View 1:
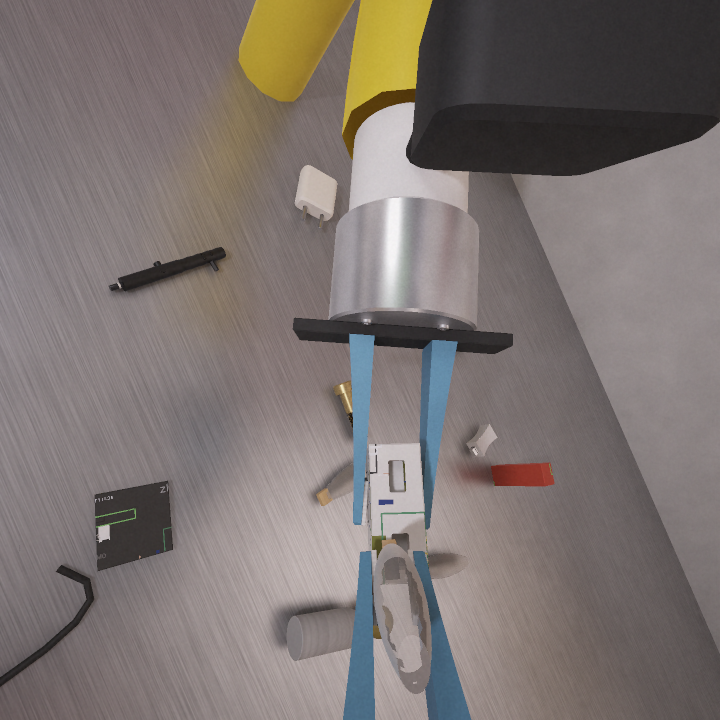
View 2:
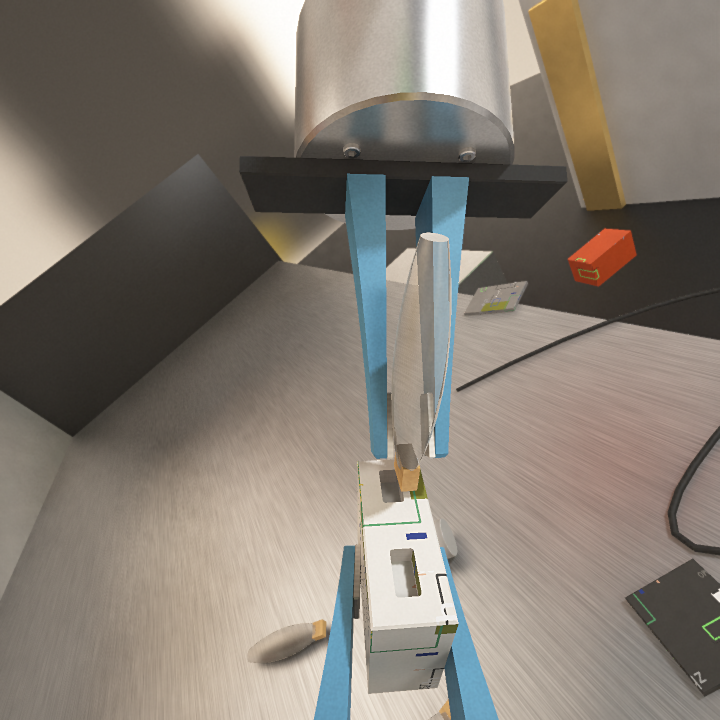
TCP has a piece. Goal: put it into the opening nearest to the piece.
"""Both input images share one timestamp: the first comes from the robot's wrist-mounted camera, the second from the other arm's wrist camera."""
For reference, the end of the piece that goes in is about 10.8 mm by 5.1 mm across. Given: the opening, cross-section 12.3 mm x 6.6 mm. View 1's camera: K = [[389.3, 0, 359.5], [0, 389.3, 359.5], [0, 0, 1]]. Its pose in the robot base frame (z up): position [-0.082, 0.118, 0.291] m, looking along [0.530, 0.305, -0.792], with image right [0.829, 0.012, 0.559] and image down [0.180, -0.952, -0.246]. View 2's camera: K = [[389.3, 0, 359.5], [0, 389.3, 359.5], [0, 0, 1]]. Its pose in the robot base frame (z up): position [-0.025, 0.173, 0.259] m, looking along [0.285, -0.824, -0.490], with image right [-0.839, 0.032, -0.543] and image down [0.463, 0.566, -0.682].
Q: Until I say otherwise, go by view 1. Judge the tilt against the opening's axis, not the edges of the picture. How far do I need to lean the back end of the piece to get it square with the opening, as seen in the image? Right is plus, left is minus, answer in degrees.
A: 1.8°

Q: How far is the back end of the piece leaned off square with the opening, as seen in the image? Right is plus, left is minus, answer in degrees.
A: -1.8°

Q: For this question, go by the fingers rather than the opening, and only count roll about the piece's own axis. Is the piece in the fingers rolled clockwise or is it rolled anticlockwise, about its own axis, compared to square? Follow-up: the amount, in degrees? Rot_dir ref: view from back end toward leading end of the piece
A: 4.1° anticlockwise

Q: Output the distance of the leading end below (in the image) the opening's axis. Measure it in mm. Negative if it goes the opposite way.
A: 1.0

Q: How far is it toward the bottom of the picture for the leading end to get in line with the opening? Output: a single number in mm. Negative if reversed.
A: -1.0

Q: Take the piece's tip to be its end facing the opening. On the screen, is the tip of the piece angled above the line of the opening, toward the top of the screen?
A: Yes
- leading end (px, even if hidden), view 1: (389, 555)
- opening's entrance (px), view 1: (400, 551)
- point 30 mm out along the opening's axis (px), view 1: (412, 567)
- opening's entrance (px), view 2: (391, 485)
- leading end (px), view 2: (404, 478)
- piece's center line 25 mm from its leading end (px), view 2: (412, 414)
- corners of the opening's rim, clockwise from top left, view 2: (378, 470), (398, 469), (404, 501), (383, 502)
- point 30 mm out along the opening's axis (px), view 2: (396, 414)
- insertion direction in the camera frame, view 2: [0.00, 0.82, 0.57]
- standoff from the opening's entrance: 2.0 mm
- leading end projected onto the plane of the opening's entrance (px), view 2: (404, 482)
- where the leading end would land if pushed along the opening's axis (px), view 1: (389, 554)

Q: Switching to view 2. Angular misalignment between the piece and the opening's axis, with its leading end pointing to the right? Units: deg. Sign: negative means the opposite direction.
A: -0.9

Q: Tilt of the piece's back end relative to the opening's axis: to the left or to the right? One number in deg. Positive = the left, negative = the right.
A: -0.9
